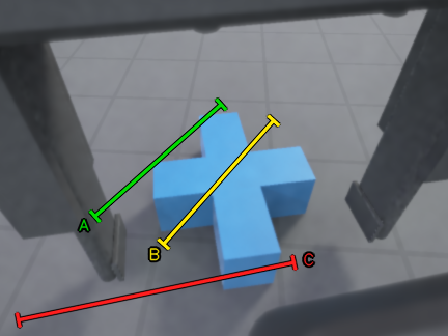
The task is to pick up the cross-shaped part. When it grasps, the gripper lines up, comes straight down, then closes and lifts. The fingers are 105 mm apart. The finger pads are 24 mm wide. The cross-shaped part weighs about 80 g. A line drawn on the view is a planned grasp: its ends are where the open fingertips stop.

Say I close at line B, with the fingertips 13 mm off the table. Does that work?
Yes
